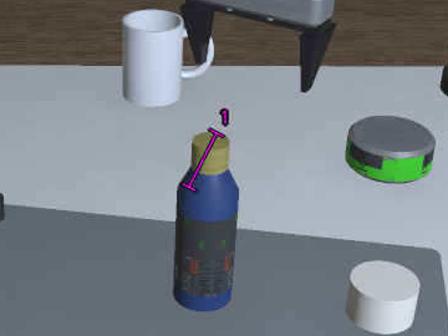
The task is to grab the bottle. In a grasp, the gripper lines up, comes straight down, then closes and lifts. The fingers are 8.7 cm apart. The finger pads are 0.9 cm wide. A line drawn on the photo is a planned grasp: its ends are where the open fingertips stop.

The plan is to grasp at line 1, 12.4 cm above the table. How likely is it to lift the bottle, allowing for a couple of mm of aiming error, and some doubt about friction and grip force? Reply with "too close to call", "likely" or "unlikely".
likely
